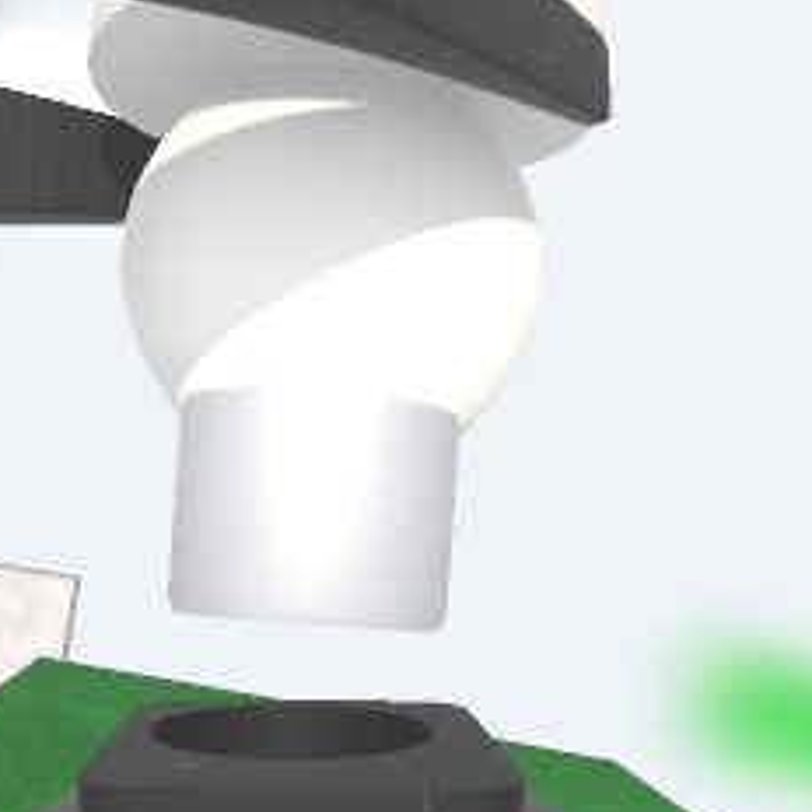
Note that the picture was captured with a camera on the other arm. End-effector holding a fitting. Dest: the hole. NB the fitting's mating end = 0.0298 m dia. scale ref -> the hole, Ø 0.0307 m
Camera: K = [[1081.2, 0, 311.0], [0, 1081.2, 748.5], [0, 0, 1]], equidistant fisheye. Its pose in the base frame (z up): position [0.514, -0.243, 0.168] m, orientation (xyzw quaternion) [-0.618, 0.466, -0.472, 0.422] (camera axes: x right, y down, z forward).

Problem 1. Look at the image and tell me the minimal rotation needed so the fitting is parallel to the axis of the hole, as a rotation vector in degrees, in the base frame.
[-3, -4, 1]
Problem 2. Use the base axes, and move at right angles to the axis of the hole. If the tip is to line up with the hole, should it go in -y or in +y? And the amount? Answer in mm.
+y, 1.1 mm
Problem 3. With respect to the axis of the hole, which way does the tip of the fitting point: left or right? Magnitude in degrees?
Left, 4°
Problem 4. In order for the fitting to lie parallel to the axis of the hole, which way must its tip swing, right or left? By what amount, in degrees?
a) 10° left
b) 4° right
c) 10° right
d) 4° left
b
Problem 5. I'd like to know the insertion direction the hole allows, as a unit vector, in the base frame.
[0.03, -0.18, -0.98]
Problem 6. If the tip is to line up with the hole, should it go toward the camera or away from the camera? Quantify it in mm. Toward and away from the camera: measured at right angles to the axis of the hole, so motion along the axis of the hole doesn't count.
Toward, 2.4 mm
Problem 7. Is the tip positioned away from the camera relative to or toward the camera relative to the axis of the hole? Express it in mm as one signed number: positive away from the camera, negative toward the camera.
2.4
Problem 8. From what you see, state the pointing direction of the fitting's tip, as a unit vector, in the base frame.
[-0.04, -0.12, -0.99]
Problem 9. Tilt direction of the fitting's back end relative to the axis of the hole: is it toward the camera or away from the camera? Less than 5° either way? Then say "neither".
neither
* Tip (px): (305, 620)
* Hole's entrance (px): (291, 728)
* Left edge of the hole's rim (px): (148, 727)
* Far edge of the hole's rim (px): (292, 704)
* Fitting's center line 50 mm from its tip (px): (338, 175)
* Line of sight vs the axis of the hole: 79°
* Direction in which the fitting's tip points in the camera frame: [-0.07, 0.99, 0.15]
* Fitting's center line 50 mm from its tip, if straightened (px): (310, 166)
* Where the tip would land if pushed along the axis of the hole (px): (304, 724)
